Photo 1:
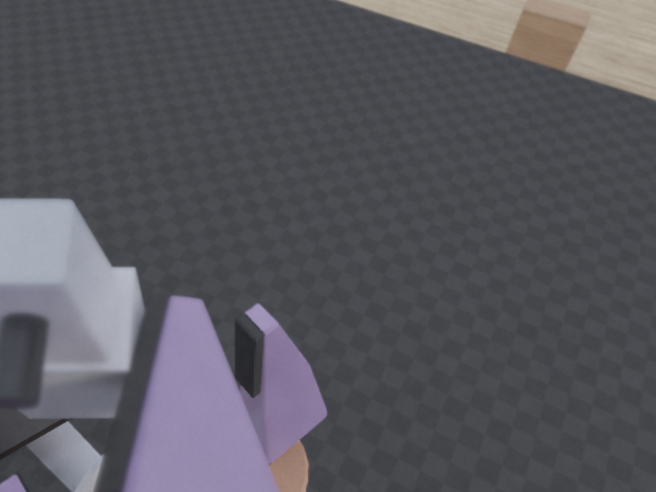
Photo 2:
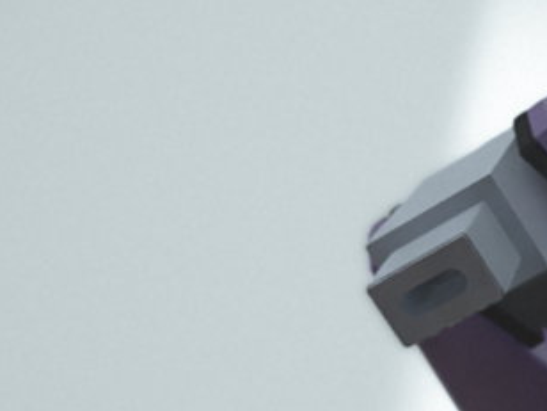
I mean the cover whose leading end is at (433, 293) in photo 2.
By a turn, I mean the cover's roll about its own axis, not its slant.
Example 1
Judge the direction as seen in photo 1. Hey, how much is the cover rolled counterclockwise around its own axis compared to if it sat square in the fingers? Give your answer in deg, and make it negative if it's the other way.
6
